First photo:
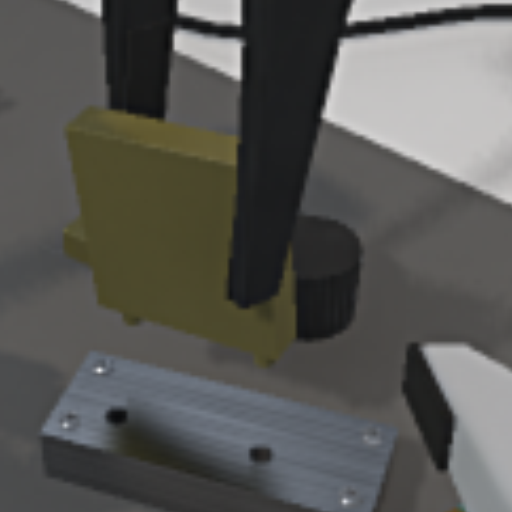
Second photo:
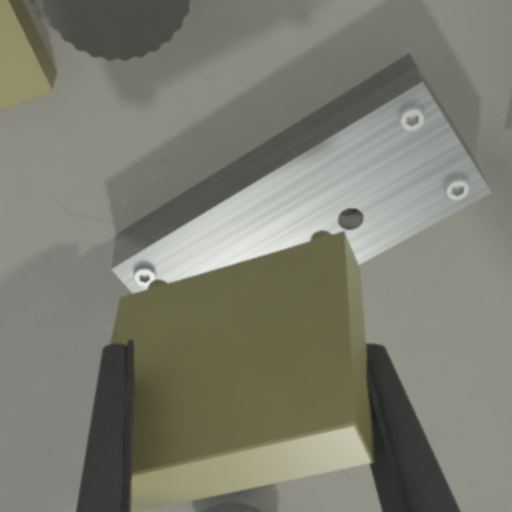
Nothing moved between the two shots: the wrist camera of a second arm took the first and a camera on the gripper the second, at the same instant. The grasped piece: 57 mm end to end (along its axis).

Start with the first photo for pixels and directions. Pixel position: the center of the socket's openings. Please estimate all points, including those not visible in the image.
x=187, y=434

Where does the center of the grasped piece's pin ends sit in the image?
x=197, y=341

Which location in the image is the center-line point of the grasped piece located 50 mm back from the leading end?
x=173, y=162

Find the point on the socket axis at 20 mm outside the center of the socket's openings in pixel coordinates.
x=187, y=373

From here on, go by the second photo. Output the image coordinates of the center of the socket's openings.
x=280, y=258

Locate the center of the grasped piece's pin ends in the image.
x=238, y=262

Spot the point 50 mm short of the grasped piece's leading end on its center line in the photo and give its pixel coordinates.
x=224, y=444

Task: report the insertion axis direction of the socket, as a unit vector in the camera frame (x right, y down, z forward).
[0.04, -0.57, 0.82]

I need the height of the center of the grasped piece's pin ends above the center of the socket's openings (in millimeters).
17.0 mm

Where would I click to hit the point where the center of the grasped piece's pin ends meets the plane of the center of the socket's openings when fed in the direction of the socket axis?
x=235, y=220

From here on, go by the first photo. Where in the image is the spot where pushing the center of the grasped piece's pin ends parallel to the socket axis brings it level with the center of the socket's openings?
x=196, y=393

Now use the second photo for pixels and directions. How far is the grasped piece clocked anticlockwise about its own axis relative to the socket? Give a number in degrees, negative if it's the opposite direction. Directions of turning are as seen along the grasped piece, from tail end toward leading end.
-11

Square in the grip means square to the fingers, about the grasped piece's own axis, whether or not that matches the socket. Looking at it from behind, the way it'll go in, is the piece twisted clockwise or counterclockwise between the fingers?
counterclockwise

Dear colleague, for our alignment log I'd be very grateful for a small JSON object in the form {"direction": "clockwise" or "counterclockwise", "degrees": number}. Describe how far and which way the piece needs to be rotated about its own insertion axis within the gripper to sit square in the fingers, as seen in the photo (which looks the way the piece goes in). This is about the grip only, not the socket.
{"direction": "clockwise", "degrees": 25}

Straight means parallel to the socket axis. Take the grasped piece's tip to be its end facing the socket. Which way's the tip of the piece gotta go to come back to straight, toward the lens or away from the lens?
Away

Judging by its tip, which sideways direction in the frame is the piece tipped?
Right

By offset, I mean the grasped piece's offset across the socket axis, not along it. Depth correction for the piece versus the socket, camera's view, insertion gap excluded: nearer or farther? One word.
farther

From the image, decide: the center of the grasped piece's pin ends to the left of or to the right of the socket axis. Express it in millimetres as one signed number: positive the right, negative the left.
-9.1

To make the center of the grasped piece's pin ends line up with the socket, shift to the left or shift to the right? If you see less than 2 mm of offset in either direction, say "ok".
right
